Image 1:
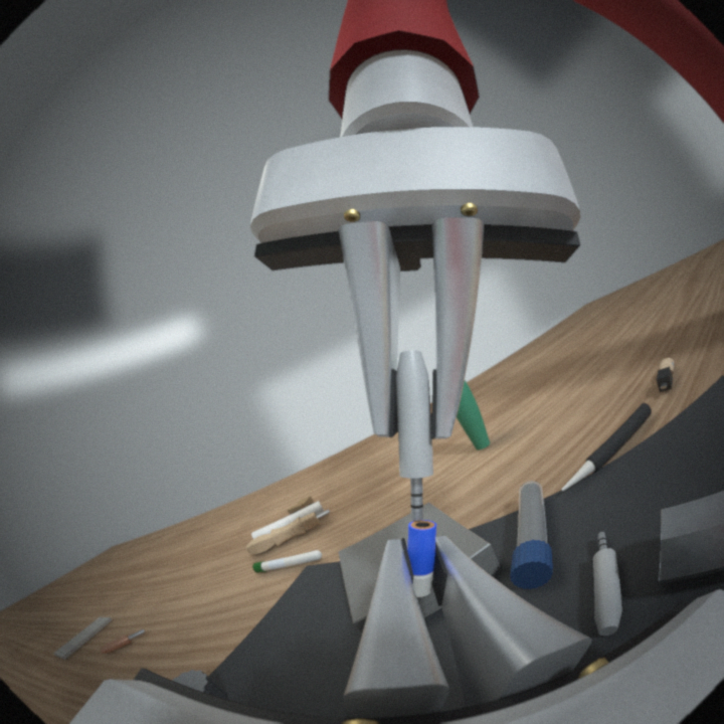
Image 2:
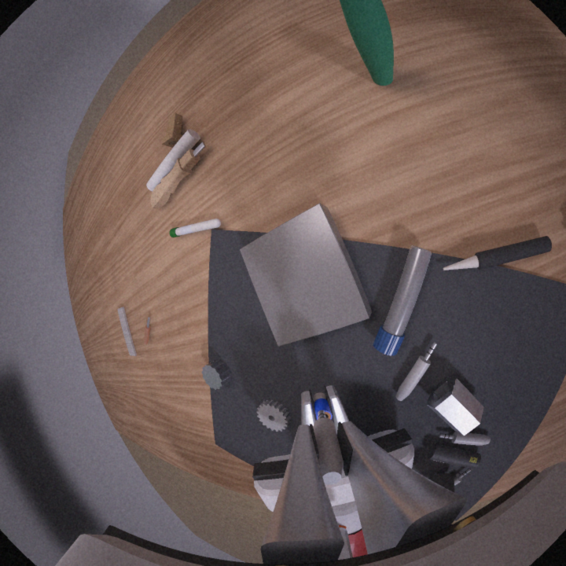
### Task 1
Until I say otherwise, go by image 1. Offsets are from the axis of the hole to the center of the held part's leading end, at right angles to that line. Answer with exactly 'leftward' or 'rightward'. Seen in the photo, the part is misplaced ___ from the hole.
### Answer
leftward
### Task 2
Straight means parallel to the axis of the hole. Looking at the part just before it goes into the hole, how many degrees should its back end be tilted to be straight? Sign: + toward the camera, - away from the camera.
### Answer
+2°
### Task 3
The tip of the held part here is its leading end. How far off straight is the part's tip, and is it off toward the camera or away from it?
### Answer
2°, toward the camera
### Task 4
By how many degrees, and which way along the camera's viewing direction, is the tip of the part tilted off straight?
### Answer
2° toward the camera
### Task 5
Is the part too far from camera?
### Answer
Yes
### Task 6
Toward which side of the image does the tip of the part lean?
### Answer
Right
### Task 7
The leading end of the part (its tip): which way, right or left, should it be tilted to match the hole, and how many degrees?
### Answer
Left, 2°
